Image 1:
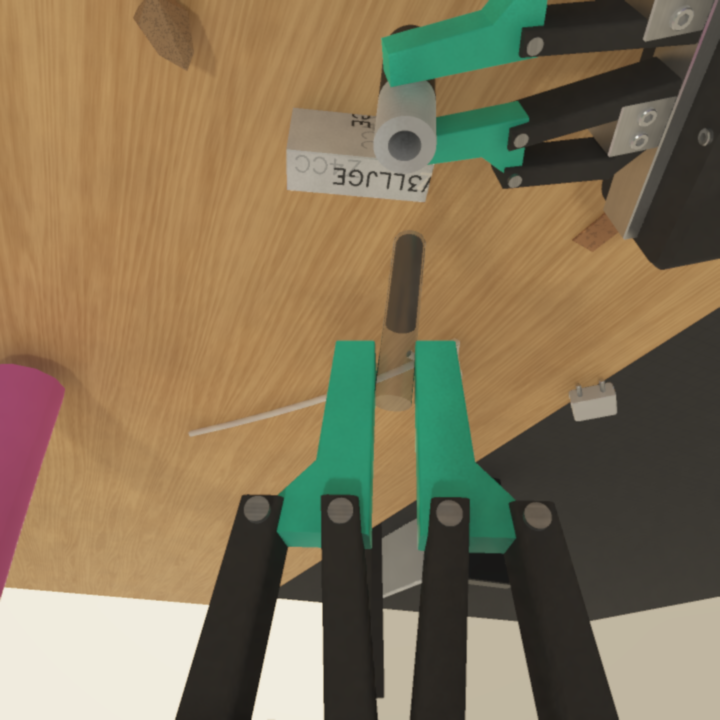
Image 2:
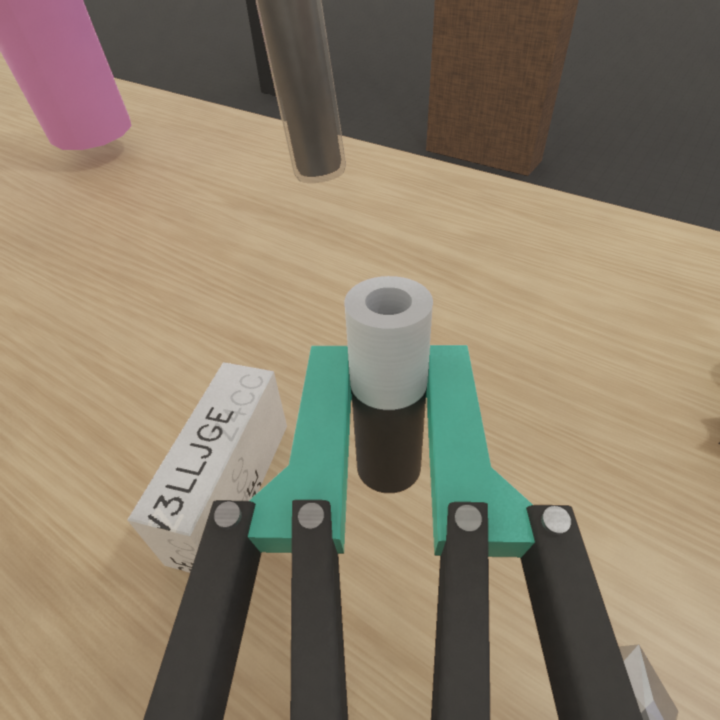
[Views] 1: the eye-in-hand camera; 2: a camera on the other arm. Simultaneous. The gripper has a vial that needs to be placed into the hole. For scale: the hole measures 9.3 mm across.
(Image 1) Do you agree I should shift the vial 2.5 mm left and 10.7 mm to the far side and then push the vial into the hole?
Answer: Not yet. That move goes the wrong way. Tilt the vial's rear end 3° right and 6° to the near side, pivoting on its tip. Shift the vial 2.5 mm left and 10.7 mm to the near side. Then push it straight in.
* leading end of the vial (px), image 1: [409, 240]
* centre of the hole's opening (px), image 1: [404, 146]
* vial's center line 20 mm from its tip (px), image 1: [403, 301]
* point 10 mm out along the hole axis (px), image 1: [403, 167]
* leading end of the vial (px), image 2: [320, 174]
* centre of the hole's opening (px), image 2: [388, 300]
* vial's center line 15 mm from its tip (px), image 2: [301, 69]
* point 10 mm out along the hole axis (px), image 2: [388, 256]
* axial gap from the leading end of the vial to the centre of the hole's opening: 26.3 mm
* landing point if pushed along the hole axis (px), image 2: [333, 306]
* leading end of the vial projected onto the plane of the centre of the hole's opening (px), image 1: [412, 179]
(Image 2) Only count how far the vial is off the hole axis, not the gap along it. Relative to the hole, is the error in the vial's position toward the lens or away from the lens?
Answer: Toward the lens
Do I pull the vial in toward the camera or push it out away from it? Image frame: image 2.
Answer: Push it out away from the camera, 0.9 mm.
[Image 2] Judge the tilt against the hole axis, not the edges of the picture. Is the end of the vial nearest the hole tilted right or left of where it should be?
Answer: right
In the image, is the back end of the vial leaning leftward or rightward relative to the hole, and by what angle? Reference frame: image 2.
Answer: Leftward, 6°
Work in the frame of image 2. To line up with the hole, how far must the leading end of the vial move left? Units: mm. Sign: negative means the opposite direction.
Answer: -10.9
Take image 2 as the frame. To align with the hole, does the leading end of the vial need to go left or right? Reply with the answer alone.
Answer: right
